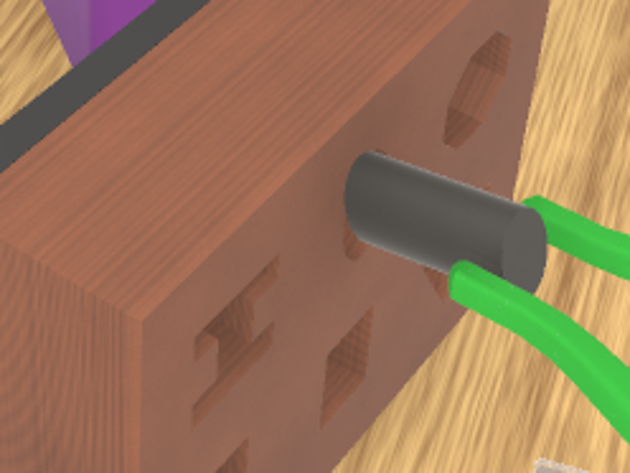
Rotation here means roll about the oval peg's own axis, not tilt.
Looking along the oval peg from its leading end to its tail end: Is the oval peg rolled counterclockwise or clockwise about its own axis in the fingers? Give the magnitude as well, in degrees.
Clockwise, 32.3°
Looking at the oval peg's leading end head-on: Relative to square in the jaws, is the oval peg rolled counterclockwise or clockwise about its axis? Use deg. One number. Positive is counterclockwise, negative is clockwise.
-32.3
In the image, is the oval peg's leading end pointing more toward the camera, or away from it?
Away
